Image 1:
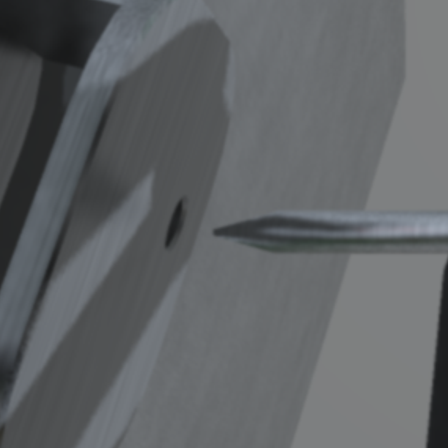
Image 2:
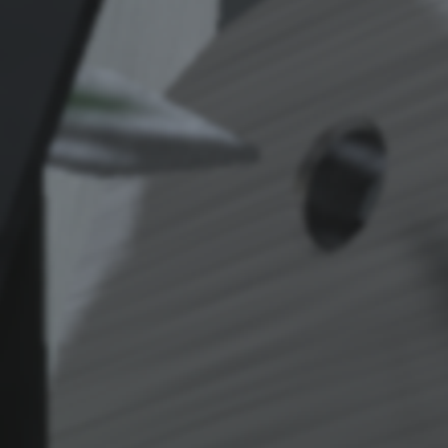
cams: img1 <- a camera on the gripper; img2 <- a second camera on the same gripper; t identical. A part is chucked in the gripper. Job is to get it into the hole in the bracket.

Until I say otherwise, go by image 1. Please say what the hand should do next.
Swing the part's tail end 13° toward the bottom of the picture and 8° further from the camera, pivoting on its leading end. Then slide it straight in.
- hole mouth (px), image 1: x=176, y=224
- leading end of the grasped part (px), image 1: x=213, y=232
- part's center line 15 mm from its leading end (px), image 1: x=362, y=232
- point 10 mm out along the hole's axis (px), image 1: x=274, y=247
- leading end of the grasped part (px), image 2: x=256, y=155
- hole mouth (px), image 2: x=337, y=185
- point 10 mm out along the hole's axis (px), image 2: x=128, y=86
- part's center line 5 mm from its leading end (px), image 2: x=137, y=132
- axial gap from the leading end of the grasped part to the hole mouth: 4 mm
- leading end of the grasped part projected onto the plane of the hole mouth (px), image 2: x=336, y=193
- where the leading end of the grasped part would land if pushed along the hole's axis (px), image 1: x=176, y=223
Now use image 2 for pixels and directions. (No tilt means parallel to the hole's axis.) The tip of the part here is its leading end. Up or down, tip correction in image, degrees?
Down 14°
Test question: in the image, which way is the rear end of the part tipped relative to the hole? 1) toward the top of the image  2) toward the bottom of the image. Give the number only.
2
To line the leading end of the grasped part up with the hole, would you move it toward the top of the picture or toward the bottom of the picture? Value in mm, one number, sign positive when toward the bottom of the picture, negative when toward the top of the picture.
0
